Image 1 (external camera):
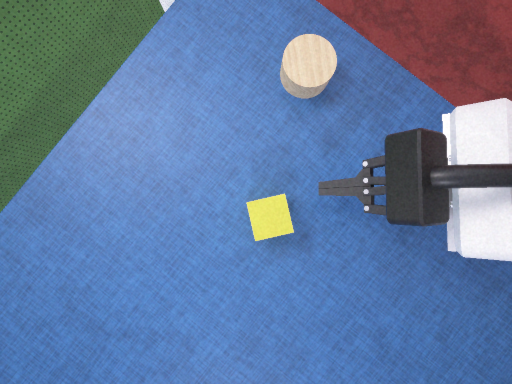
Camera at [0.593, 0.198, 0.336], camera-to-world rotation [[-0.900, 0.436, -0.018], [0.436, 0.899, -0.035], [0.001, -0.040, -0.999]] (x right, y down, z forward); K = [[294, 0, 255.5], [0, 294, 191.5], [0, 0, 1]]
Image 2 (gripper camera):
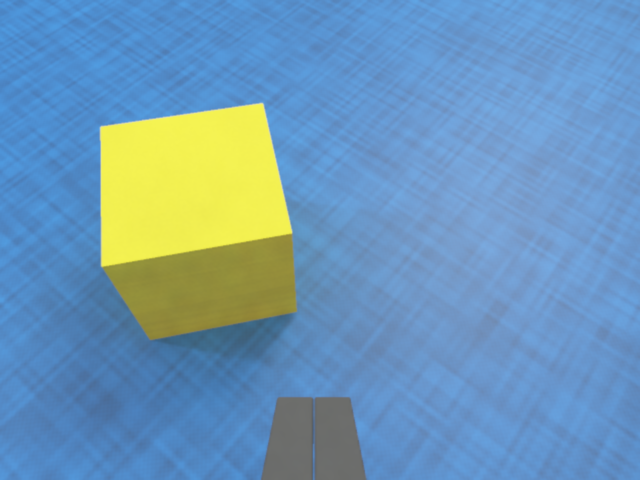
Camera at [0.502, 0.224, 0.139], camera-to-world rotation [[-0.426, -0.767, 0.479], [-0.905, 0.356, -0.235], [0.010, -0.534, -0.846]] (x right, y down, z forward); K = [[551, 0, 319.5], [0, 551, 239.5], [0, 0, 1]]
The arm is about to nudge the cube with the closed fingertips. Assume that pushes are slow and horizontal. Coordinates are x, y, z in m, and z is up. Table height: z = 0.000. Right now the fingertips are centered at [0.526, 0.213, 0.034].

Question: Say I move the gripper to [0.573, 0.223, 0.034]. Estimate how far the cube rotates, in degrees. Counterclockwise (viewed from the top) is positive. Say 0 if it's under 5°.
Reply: -14
